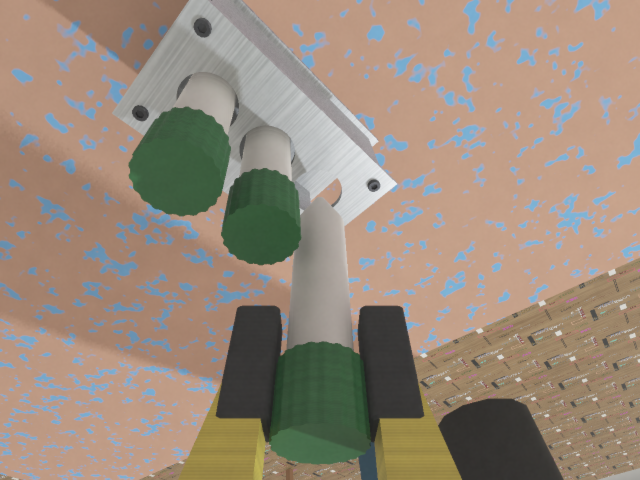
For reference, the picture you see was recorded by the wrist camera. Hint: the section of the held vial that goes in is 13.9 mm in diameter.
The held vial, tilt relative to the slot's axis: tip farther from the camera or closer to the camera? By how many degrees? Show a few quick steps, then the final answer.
If it were straight, the held vial would be seen about 34° from end-on
It's seen about 35° from end-on
Its rear end leans 35 - 34 = 1° farther from the camera, so its tip points closer to the camera
Final answer: closer, 1°
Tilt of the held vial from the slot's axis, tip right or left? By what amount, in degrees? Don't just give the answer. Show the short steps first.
Tip at [320, 201]
50 mm back along its center line: [320, 336]
If it were straight, that would be at [337, 333]
The difference has a component of 17.5 px left
At about 4.69 px/mm, that's 17.5 / 4.69 = 3.7 mm
Its rear end leans asin(3.7 / 50) = 4° that way, so its tip points right
Final answer: right, 4°
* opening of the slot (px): [317, 192]
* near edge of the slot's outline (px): [314, 170]
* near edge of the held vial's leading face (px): [319, 196]
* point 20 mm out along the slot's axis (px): [321, 230]
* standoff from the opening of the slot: 6.4 mm
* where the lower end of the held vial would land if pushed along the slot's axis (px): [318, 190]
